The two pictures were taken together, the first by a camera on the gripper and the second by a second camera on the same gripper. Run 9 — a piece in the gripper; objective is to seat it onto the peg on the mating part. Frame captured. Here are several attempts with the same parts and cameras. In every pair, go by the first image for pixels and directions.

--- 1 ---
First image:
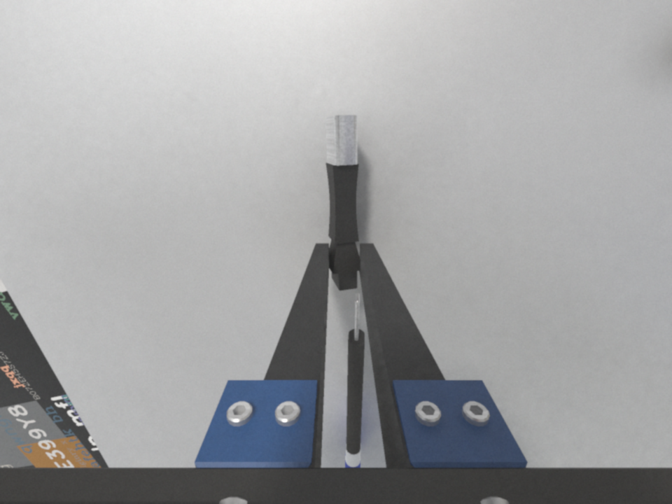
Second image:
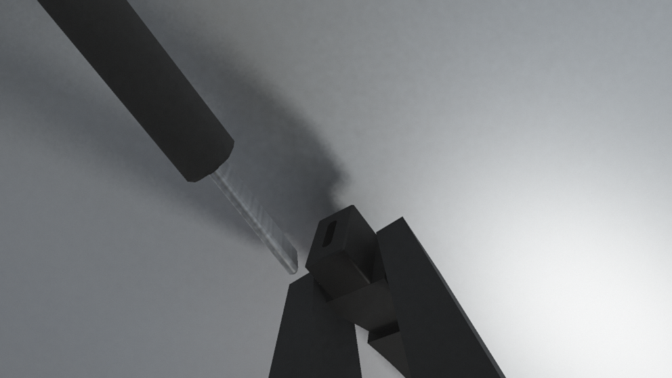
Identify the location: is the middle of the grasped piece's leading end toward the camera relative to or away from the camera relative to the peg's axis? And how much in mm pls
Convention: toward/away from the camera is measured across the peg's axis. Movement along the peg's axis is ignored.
8.0 mm away

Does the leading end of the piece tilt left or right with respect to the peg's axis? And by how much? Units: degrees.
2° right

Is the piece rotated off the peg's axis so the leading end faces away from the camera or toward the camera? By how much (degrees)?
2° toward

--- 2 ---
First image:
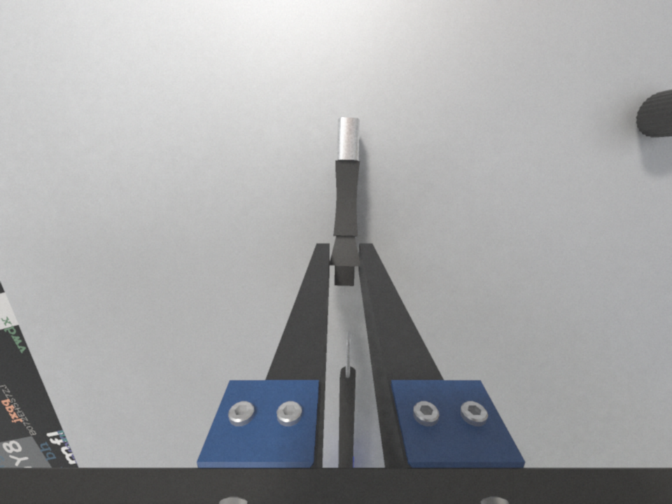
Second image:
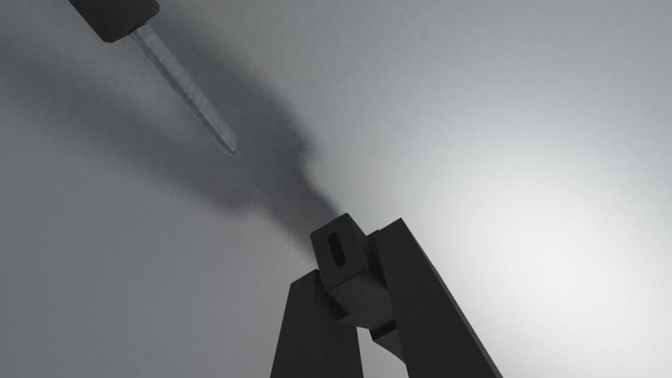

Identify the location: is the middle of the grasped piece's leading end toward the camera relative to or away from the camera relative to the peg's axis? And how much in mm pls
0.2 mm away

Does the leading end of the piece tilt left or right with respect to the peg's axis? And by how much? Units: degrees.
0°

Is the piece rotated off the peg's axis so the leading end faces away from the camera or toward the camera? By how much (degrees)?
15° toward

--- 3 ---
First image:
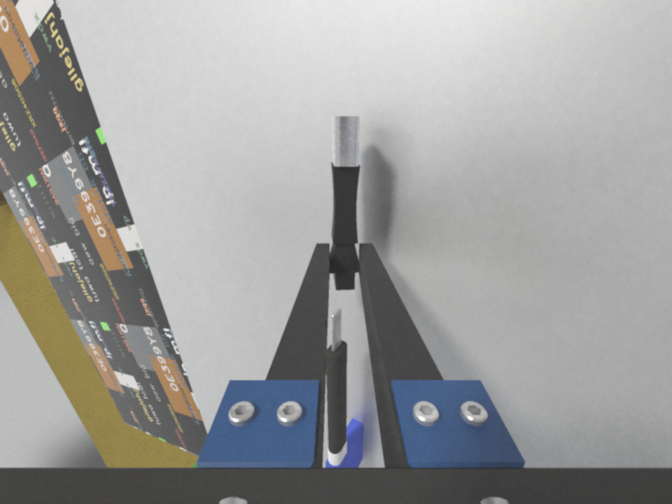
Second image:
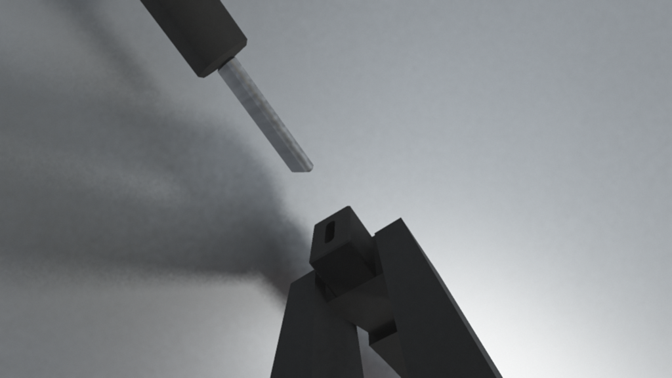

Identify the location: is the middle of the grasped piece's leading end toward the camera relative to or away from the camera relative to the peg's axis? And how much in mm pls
3.7 mm away

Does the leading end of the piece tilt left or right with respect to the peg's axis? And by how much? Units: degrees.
0°

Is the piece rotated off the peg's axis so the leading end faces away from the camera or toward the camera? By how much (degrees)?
1° toward

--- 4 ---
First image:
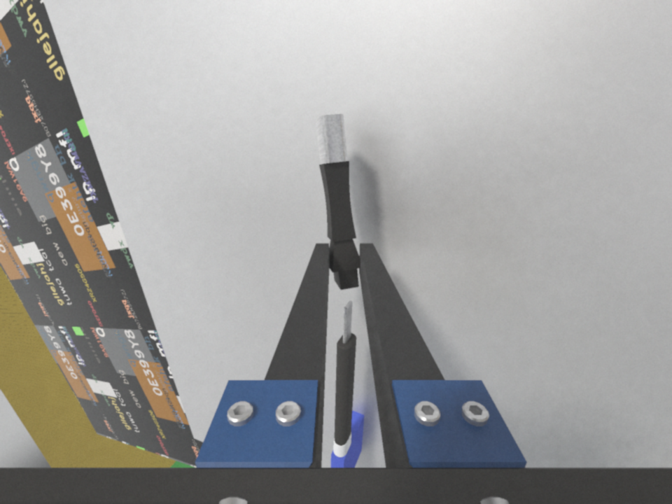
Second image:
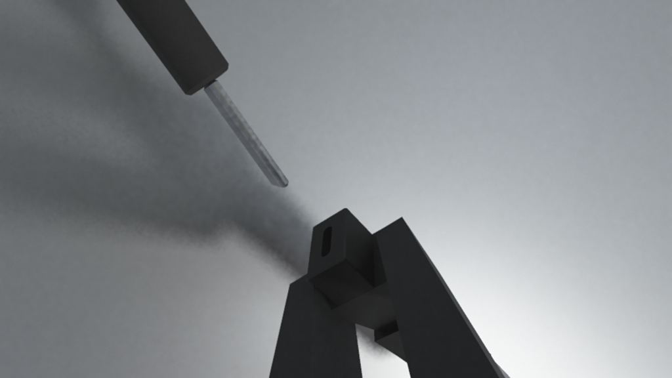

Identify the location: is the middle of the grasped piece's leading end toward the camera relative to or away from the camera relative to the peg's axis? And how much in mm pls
2.6 mm toward

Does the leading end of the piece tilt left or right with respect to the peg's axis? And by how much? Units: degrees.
8° right

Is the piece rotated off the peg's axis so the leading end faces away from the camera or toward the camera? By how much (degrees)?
9° toward

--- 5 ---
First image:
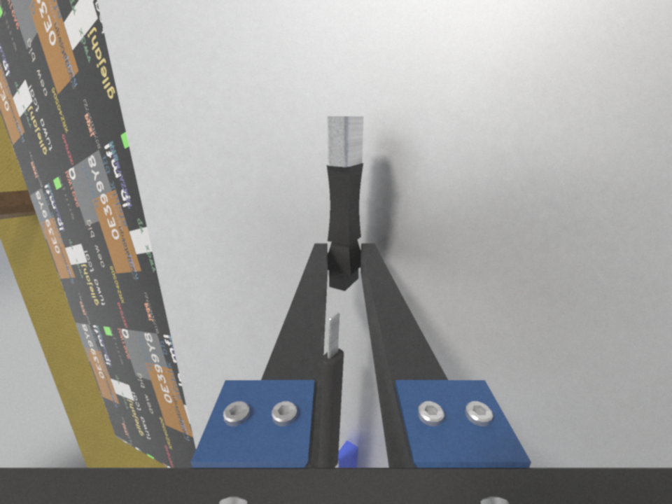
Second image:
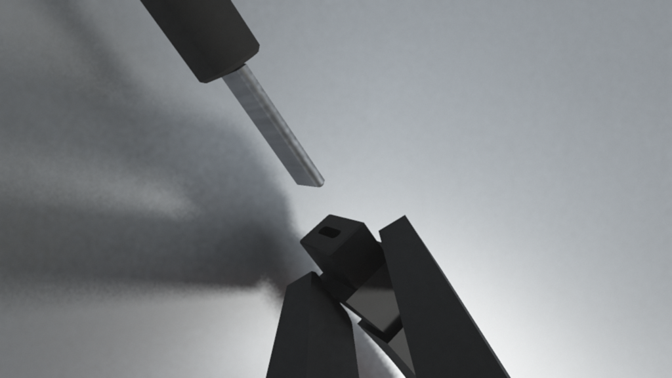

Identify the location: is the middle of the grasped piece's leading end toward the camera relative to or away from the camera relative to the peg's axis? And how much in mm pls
7.6 mm away

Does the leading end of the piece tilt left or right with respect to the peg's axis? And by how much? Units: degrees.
2° right

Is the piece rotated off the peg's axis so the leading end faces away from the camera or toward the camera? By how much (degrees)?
4° away

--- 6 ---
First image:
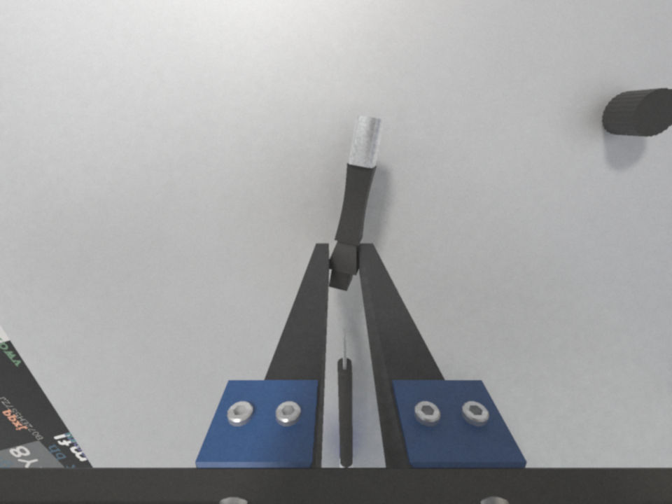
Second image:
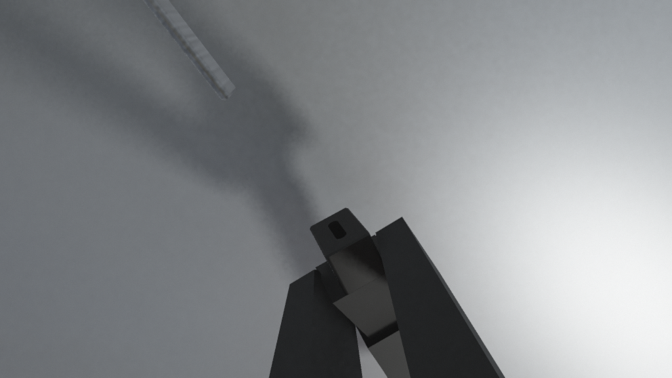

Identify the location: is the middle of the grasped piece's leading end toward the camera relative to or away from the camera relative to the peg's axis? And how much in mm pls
3.3 mm toward

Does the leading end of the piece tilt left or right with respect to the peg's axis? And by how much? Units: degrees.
10° left

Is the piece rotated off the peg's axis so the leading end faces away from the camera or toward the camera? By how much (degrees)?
2° toward
